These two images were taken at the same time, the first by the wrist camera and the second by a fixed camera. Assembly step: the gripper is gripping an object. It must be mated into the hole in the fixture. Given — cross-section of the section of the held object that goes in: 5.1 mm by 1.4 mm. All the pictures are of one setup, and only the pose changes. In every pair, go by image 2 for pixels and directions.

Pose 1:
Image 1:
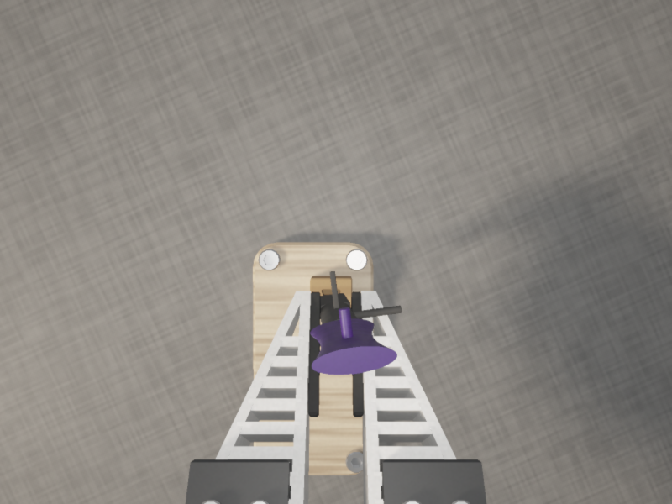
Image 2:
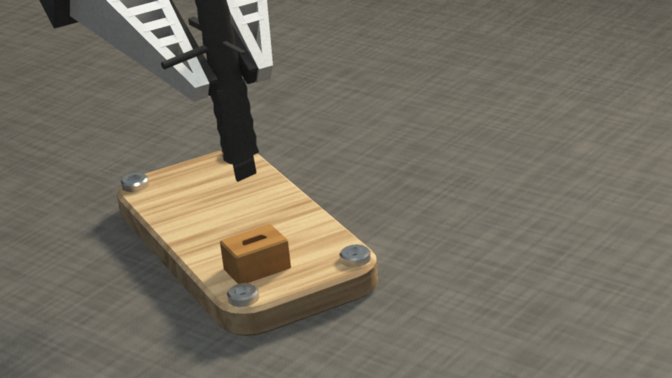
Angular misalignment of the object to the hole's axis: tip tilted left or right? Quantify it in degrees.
Right, 3 degrees

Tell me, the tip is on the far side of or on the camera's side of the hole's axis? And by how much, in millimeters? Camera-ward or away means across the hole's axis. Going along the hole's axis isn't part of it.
0 mm

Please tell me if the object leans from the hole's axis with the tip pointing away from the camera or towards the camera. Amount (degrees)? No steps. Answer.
Away, 1 degree

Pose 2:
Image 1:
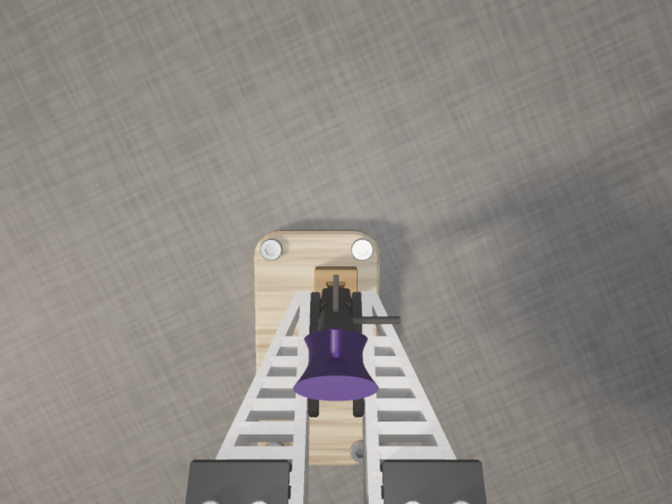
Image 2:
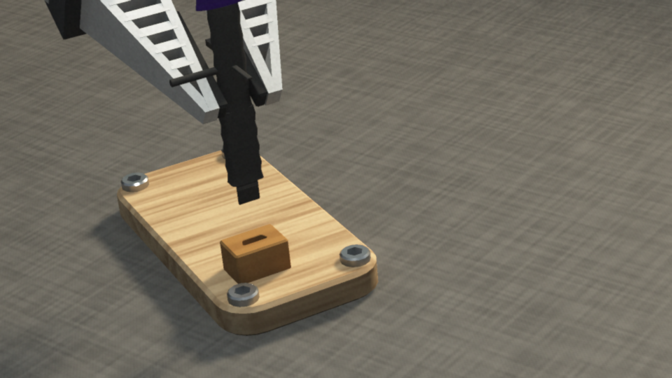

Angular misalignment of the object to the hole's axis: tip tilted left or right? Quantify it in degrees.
0 degrees

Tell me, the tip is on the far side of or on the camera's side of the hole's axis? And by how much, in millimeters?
0 mm

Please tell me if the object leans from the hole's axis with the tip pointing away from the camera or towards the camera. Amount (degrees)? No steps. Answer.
0 degrees
